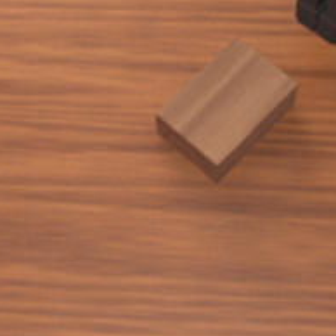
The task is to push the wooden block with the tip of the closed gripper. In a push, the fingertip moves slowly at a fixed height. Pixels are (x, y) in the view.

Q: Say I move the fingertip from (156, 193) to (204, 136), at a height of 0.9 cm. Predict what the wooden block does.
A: It slides along with almost no turn.
